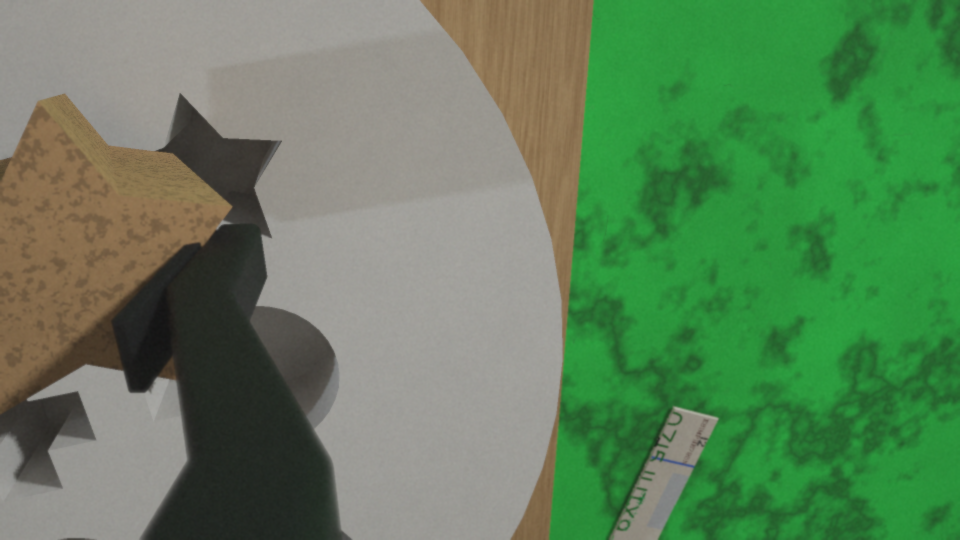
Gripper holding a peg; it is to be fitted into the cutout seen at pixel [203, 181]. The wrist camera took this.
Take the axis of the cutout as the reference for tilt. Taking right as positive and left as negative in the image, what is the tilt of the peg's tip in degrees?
-15°

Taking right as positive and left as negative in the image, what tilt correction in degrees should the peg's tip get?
15°

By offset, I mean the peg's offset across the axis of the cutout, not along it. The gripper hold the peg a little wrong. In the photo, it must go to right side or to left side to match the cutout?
Right side

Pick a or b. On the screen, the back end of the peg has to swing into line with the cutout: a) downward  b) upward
a

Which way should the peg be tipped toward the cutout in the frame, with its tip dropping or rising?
rising

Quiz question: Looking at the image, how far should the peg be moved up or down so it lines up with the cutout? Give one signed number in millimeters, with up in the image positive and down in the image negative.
-3 mm

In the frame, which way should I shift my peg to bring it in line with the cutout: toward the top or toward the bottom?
bottom

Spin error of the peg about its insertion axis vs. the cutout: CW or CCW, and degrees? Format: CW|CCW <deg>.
CW 7
